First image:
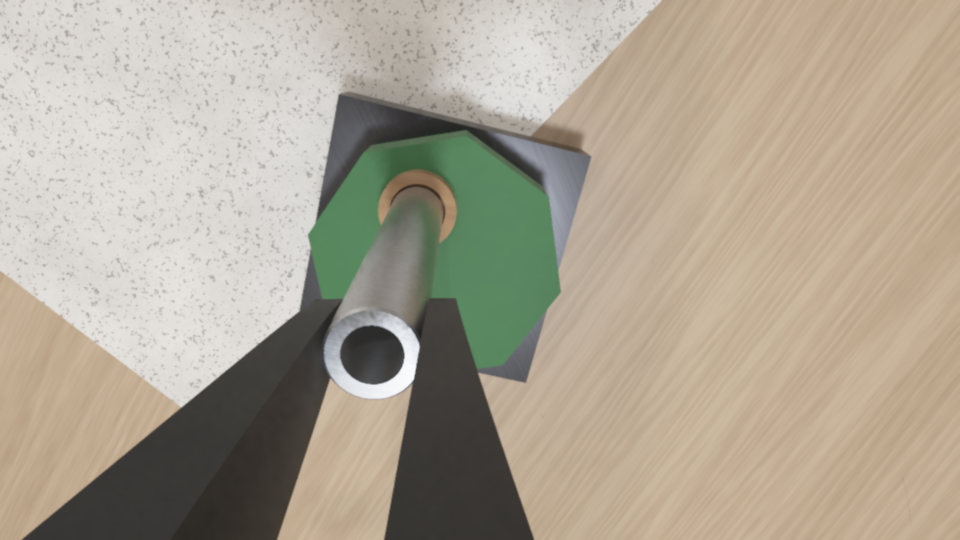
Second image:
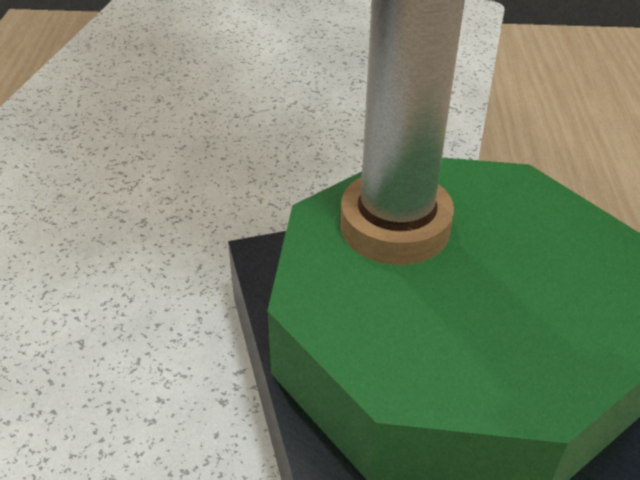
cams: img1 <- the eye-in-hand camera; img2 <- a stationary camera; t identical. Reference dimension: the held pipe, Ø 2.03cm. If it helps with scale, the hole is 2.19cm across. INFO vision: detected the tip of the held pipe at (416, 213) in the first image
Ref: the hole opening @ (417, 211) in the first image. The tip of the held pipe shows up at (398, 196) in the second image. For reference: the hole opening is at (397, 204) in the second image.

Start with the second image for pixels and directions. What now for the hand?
It's lined up and straight, so push it straight in.
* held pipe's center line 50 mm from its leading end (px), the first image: (406, 246)
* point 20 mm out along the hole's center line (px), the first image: (413, 223)
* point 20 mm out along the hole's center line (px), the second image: (403, 144)
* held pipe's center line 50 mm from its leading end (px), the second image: (415, 24)
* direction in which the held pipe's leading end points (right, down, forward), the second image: [-0.01, 0.73, 0.68]
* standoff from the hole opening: 2.7 mm
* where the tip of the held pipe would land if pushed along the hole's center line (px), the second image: (397, 204)
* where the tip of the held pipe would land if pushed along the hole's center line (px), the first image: (417, 211)
